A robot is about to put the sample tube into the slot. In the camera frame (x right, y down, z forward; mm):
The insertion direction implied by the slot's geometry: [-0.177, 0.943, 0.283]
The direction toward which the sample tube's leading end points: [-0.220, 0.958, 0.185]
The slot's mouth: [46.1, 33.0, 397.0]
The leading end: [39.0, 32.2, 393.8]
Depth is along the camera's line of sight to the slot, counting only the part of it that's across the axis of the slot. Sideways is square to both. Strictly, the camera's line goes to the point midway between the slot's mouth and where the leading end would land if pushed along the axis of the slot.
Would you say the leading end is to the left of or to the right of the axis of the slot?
Left
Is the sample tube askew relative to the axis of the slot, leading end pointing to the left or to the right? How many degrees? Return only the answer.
Left, 2°
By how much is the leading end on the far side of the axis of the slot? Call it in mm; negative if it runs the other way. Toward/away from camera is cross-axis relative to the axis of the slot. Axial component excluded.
-4.1
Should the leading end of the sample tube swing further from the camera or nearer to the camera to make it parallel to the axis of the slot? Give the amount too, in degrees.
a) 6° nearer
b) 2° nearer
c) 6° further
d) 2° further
c
